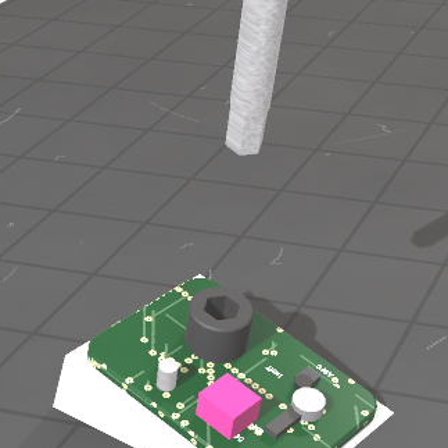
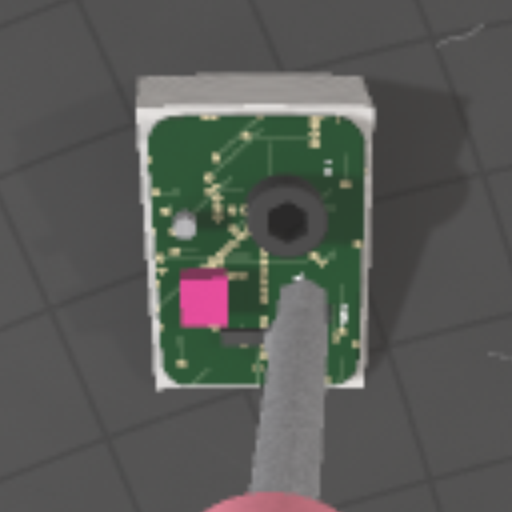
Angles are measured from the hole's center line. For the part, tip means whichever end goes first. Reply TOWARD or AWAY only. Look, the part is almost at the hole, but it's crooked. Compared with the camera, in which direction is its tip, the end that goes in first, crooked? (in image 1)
AWAY
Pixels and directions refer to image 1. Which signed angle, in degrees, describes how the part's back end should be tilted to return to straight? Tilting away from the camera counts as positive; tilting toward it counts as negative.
+8°
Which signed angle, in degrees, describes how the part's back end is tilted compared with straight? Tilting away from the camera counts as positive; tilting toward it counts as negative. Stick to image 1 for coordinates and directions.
-8°
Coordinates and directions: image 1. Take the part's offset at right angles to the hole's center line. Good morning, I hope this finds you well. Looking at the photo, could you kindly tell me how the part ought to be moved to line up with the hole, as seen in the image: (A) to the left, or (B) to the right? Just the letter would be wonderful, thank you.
B
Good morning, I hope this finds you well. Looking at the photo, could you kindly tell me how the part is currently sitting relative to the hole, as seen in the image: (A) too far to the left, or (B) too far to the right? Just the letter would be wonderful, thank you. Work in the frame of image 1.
A
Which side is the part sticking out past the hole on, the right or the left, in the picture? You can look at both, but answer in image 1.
left
